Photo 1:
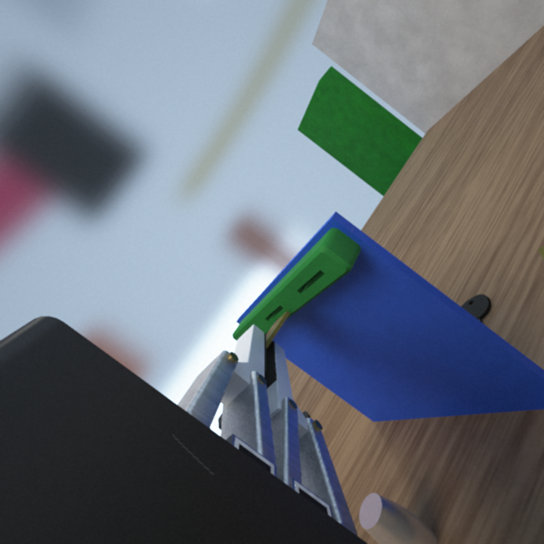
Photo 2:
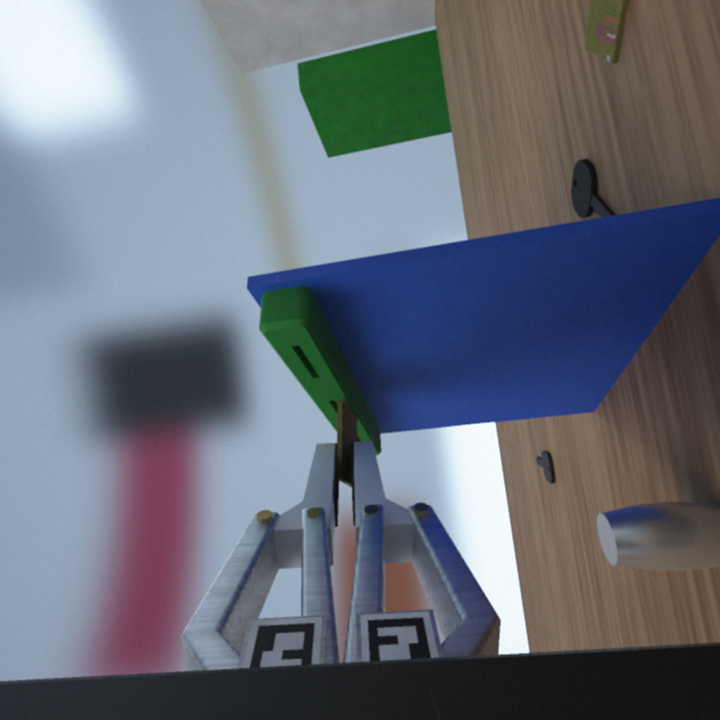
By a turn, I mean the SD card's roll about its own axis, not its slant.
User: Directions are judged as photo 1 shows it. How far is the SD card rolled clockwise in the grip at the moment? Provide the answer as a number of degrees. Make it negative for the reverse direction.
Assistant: -14
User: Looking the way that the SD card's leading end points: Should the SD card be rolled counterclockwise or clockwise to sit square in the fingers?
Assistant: Clockwise
